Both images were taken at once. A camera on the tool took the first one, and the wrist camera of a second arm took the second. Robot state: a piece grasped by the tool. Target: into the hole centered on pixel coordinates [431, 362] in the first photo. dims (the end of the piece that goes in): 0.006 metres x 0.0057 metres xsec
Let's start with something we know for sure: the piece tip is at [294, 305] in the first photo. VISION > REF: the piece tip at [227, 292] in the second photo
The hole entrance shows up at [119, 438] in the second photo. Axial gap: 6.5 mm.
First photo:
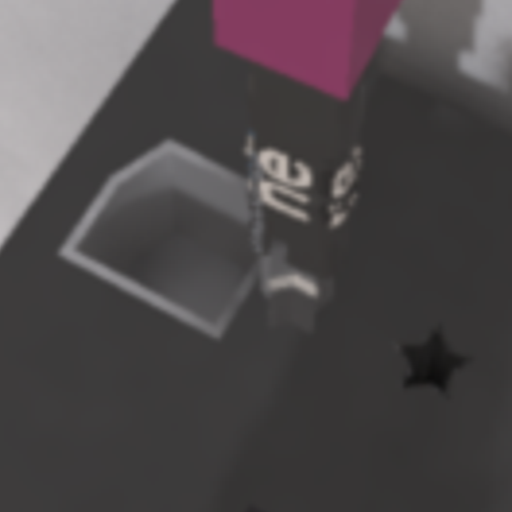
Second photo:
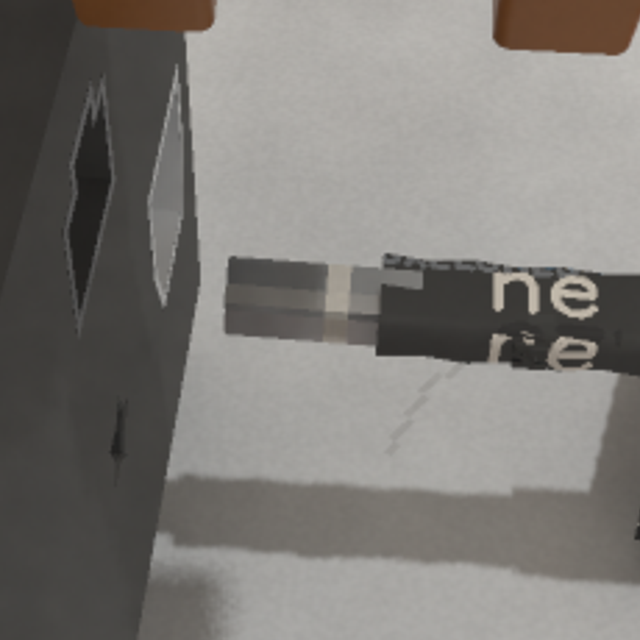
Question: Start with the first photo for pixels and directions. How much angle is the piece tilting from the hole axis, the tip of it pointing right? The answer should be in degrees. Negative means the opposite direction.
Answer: 0

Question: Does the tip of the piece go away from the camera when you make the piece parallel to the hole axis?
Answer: yes

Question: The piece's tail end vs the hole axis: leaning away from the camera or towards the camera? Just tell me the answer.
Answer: away

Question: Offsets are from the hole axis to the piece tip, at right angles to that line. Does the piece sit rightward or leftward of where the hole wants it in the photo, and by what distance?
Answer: Leftward, 12 mm

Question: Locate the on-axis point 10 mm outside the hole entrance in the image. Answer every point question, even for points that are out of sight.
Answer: [442, 315]

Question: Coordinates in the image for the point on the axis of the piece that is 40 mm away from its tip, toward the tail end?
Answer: [310, 33]

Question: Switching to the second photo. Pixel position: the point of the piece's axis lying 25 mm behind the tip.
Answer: [563, 318]

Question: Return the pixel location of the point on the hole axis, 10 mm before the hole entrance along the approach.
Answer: [258, 447]

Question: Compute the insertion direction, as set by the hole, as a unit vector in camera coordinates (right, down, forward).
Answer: [-1.00, -0.07, 0.03]

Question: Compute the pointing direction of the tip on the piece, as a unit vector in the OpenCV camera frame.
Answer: [-1.00, -0.08, 0.00]

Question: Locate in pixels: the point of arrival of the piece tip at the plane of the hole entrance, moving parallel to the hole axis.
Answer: [139, 286]

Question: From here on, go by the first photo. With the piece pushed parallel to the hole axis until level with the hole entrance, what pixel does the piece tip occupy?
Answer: [293, 336]
